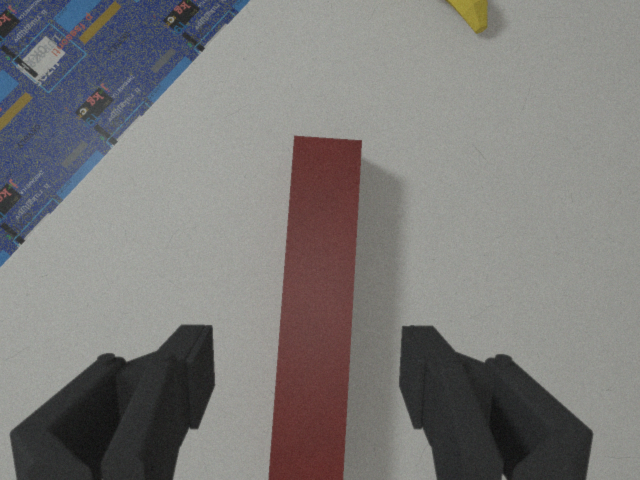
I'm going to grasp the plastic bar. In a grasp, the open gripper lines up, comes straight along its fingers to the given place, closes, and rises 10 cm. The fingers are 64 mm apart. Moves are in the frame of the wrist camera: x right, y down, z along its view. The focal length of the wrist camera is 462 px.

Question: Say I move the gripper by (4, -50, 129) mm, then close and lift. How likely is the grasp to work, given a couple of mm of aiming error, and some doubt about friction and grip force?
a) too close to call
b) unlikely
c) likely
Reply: a
